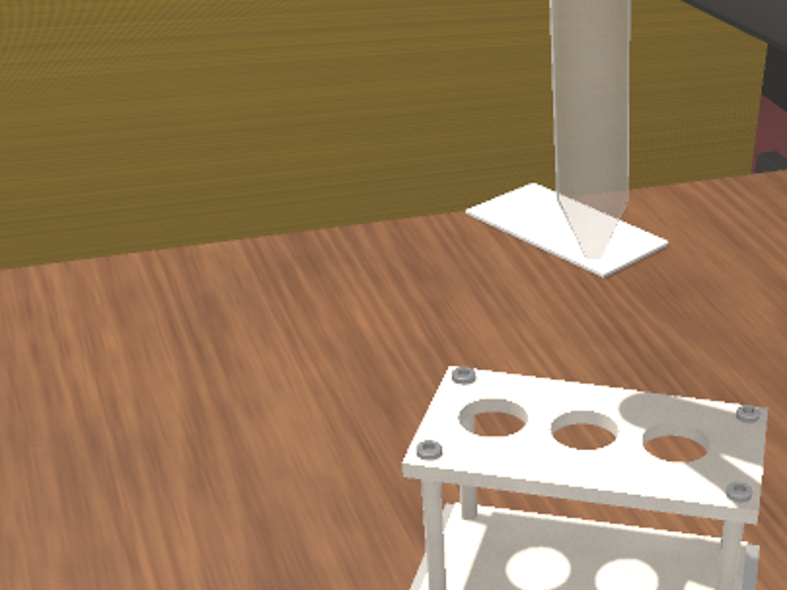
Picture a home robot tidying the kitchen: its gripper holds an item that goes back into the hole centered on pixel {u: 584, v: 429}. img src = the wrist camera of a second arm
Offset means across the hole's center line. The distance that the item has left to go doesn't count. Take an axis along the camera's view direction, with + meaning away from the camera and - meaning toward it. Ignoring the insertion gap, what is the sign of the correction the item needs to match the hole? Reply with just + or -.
-
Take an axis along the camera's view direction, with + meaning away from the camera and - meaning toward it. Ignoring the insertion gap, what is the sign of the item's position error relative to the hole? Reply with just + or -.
+
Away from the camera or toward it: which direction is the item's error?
Away from the camera.
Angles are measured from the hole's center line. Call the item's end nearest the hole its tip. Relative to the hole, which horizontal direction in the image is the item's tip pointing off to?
Right
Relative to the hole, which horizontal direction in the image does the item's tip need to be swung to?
Left
